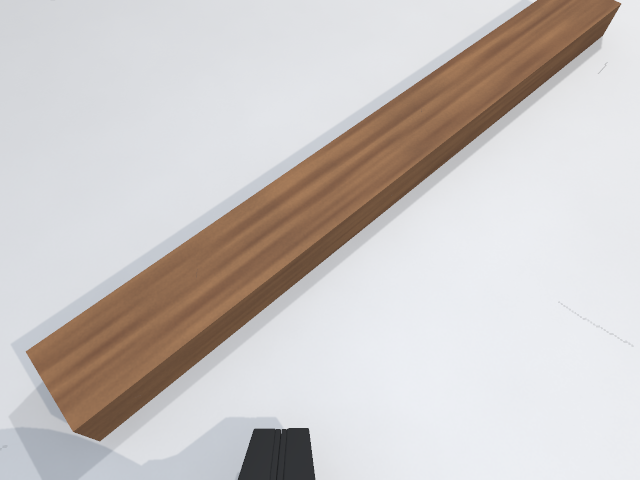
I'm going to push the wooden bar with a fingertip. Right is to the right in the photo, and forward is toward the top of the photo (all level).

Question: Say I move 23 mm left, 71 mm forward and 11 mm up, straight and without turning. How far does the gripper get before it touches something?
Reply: About 33 mm

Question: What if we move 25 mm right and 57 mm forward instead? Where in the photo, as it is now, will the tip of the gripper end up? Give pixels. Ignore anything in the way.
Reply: (366, 259)
